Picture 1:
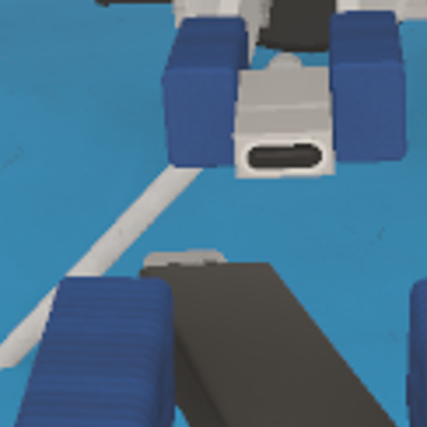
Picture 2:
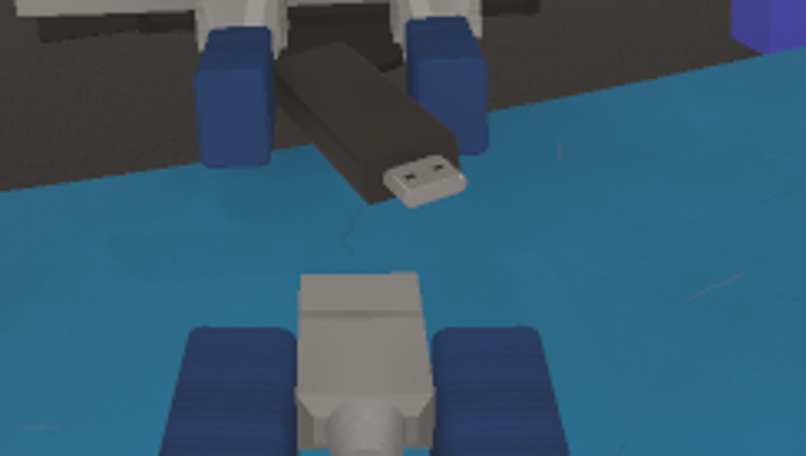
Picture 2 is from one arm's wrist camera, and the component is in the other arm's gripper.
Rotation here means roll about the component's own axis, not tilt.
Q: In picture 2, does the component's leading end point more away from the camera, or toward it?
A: toward
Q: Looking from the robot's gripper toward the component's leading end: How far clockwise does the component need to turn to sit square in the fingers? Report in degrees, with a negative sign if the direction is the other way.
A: -6
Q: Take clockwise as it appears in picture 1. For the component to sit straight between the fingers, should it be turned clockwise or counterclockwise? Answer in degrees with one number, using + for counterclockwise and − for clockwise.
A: 6
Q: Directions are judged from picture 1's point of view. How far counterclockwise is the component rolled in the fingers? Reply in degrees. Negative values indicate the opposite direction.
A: -6
